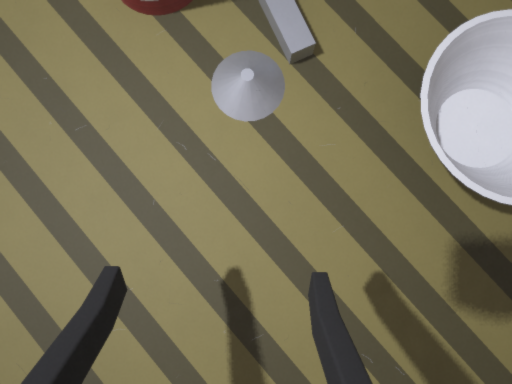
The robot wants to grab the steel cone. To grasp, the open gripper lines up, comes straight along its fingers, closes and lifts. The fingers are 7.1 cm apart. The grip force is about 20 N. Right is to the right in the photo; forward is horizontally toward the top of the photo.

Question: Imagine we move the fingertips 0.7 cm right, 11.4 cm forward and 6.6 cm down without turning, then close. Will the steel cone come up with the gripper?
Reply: No

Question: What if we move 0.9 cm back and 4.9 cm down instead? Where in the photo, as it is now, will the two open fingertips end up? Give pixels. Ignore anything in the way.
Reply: (158, 285) and (296, 289)

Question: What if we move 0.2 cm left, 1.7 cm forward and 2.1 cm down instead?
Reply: (137, 233) and (297, 238)

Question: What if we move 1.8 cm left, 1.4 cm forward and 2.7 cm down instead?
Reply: (108, 241) and (262, 245)

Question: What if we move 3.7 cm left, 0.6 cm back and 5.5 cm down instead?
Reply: (91, 278) and (224, 282)
